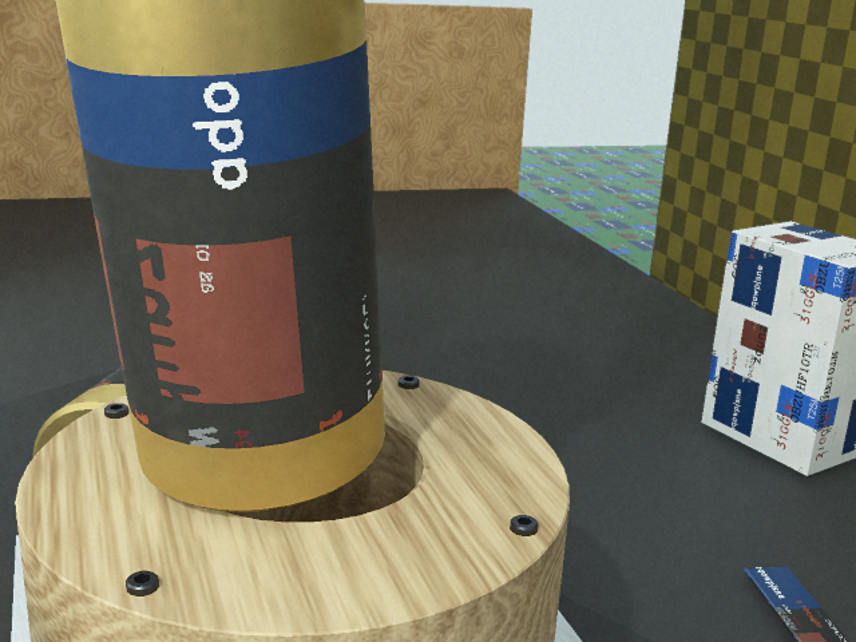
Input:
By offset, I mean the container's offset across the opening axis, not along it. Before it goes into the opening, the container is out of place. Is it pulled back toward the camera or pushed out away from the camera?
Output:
Pulled back
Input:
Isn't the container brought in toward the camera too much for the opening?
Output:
Yes
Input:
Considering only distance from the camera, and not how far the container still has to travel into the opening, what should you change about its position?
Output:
Move it farther from the camera
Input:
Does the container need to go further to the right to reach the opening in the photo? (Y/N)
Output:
Y
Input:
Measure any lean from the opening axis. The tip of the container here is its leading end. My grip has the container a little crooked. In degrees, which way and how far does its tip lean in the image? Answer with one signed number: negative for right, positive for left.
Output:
-5°
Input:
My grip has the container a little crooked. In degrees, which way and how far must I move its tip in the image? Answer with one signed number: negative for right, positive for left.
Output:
5°
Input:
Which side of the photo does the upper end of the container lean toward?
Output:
The left.
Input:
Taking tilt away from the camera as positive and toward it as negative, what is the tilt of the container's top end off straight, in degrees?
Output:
-6°
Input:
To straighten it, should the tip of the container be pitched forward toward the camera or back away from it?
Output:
The tip should be pitched forward toward the camera.
